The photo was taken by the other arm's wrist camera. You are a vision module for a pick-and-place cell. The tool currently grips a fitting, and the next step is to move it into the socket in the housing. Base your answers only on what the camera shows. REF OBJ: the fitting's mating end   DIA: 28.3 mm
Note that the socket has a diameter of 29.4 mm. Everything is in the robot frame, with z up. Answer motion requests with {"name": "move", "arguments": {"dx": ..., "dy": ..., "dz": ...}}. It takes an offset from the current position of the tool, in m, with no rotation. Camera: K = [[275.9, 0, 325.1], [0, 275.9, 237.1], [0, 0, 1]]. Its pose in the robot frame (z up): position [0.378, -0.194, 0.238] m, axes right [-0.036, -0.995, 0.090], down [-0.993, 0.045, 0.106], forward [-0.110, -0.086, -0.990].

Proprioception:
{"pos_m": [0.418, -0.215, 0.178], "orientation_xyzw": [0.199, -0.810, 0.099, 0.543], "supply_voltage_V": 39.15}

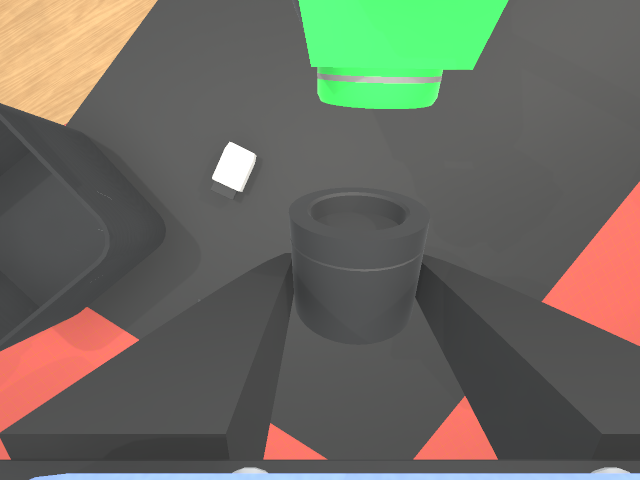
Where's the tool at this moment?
[0.418, -0.215, 0.178]

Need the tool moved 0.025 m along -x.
{"name": "move", "arguments": {"dx": -0.025, "dy": 0.000, "dz": 0.000}}
